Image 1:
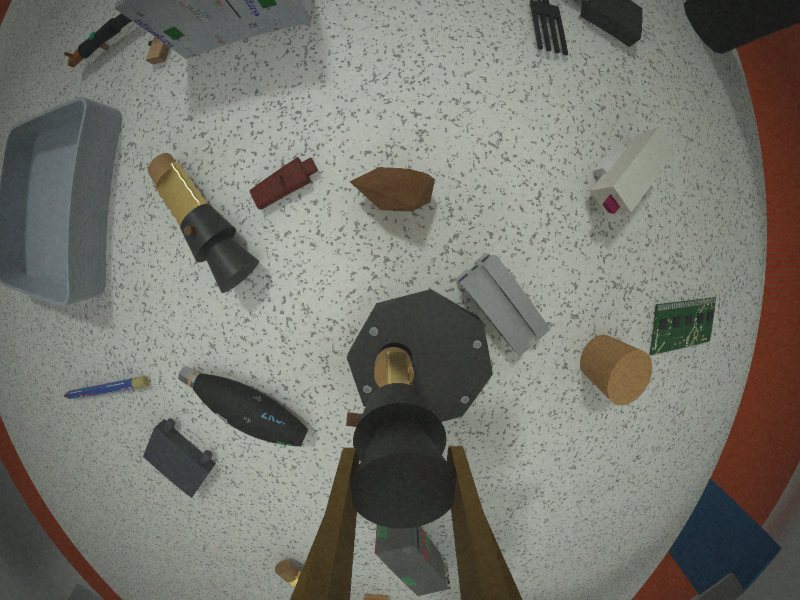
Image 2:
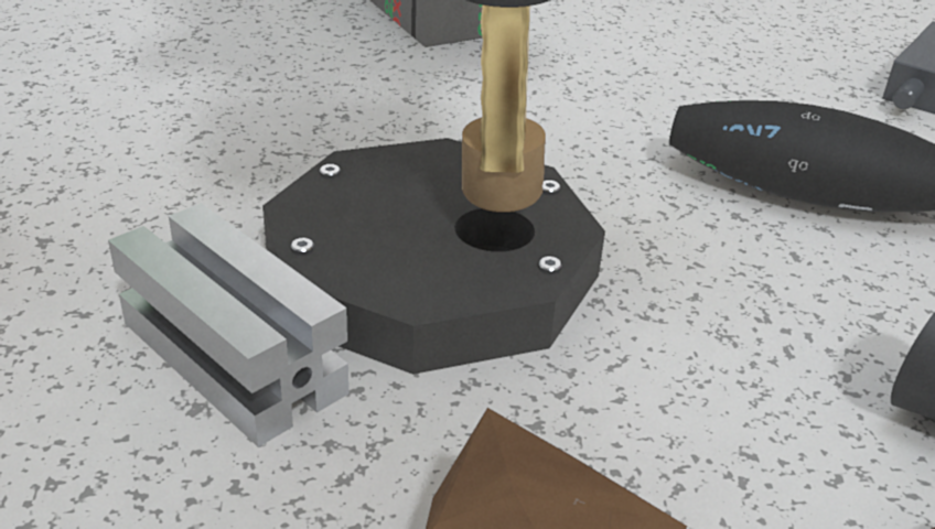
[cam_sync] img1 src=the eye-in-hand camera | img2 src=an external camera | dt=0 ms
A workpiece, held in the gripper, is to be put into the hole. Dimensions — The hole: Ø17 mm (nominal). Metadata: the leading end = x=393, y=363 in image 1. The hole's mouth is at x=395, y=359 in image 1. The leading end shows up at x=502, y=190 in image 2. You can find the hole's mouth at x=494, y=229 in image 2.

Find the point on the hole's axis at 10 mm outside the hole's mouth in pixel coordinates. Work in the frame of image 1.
x=394, y=367
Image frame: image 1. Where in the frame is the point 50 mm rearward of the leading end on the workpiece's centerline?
x=398, y=421
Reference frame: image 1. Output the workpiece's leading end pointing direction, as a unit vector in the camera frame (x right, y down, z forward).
[-0.05, -0.17, 0.98]
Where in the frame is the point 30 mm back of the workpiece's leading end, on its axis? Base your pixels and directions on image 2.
x=505, y=52
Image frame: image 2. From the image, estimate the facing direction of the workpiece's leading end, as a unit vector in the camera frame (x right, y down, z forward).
[0.00, 0.80, 0.60]
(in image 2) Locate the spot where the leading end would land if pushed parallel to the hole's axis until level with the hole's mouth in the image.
x=499, y=234
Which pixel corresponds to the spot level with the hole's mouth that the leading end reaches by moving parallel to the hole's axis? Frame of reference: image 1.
x=393, y=355
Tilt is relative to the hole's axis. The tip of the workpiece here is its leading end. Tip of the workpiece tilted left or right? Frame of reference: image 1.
Left
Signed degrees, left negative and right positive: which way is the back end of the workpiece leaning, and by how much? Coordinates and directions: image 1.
+3°
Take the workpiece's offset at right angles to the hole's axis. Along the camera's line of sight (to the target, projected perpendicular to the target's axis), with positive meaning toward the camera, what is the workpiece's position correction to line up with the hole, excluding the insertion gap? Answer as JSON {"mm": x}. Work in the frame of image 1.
{"mm": -2.0}
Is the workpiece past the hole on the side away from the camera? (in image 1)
No
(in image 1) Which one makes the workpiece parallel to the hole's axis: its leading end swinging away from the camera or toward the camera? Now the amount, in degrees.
Toward, 1°
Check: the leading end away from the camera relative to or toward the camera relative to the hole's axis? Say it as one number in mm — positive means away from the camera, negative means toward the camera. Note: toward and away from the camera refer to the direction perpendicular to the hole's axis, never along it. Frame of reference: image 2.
-1.9
